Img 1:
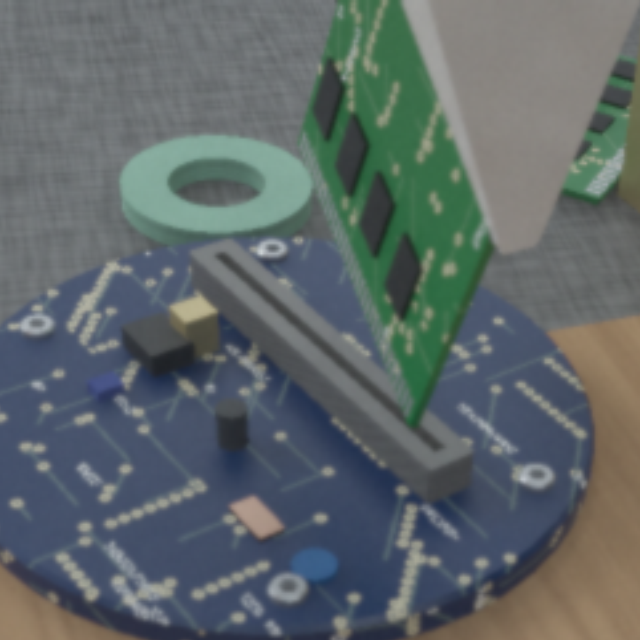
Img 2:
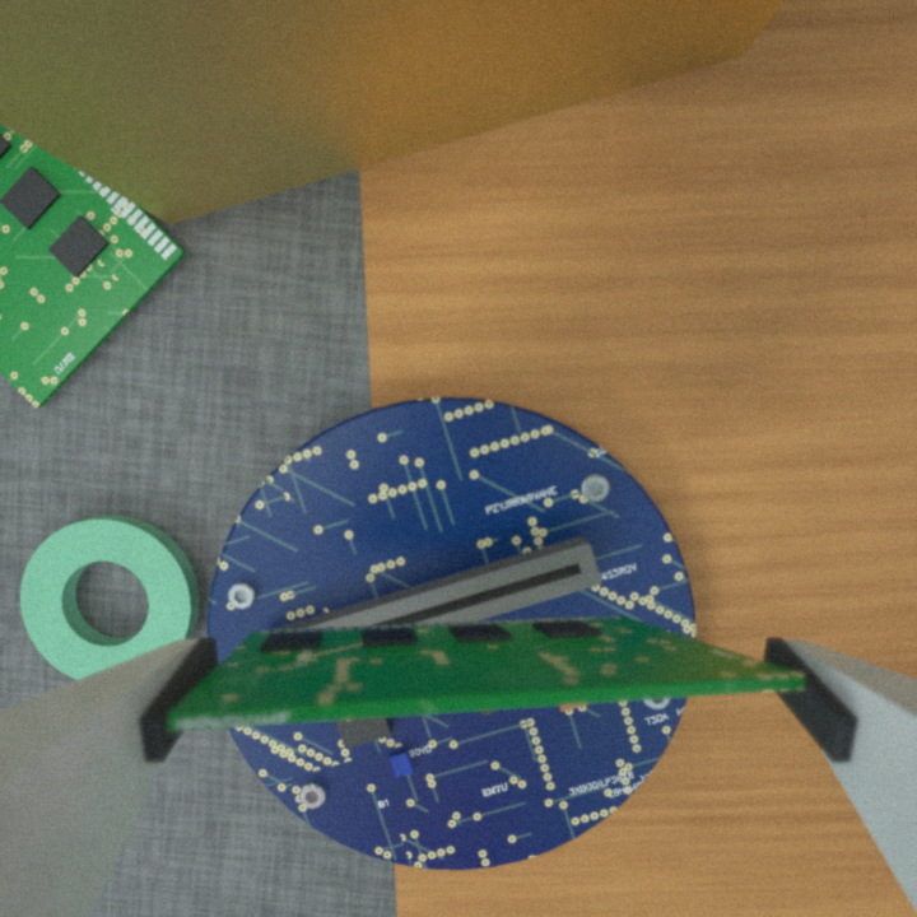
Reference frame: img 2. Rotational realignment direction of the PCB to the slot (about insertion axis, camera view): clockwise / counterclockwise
counterclockwise
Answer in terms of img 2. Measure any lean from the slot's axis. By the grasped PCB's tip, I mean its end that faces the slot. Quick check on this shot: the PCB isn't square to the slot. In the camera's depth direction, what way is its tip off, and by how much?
Away from the camera, 13.5°
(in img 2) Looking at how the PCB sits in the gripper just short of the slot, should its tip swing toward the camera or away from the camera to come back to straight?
Its tip should swing 13.5° toward the camera.
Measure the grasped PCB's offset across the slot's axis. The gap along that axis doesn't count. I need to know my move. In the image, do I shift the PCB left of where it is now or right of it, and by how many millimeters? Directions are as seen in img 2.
Left of it, 5 mm
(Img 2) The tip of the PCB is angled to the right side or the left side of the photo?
It is angled to the left side.
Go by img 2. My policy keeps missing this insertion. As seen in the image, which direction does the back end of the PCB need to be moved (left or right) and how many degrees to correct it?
Left, 8.4 degrees
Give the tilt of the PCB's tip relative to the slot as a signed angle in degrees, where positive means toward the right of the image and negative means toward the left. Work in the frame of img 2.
-8.4°
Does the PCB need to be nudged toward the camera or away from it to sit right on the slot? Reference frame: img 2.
Away from it
